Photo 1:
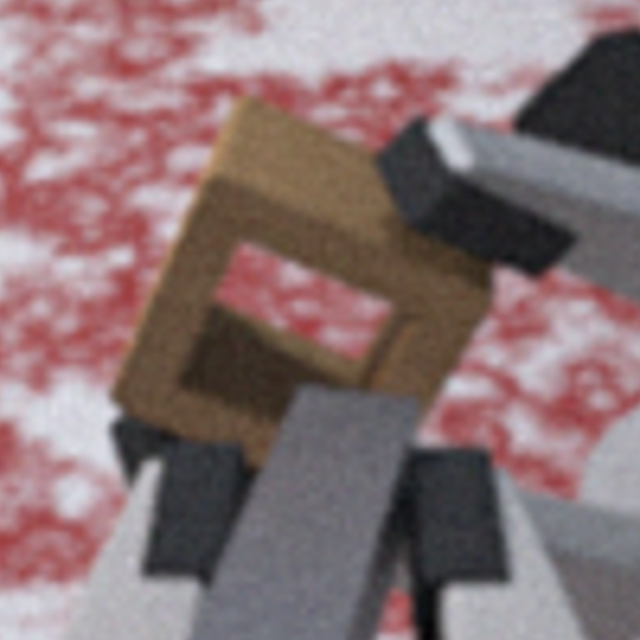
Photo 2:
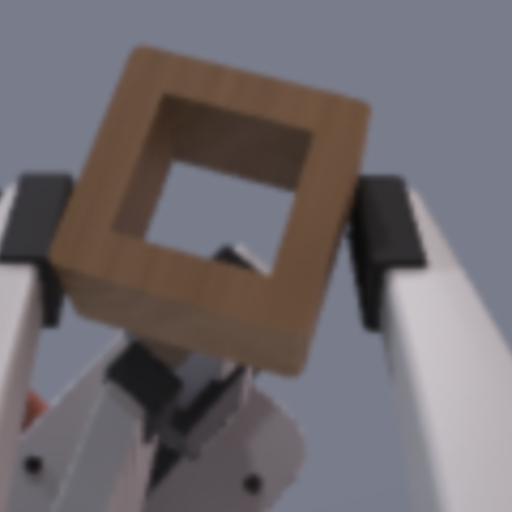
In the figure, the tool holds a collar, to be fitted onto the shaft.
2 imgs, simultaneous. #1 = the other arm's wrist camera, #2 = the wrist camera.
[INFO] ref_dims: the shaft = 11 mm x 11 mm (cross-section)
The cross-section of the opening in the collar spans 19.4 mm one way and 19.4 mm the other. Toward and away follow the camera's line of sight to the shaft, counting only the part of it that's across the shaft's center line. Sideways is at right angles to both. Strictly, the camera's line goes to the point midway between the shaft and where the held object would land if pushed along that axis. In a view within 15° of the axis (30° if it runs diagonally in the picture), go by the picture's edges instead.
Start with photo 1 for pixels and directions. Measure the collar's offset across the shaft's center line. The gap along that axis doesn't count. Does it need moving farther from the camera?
No.
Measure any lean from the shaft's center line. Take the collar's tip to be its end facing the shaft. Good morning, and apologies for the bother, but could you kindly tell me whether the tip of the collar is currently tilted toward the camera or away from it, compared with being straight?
Away
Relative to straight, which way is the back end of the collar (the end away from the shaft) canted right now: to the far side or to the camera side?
Camera side
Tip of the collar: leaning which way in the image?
Right
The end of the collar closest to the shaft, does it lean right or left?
It leans right.
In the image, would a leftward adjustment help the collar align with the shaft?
No
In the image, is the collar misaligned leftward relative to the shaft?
Yes
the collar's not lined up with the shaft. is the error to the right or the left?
to the left
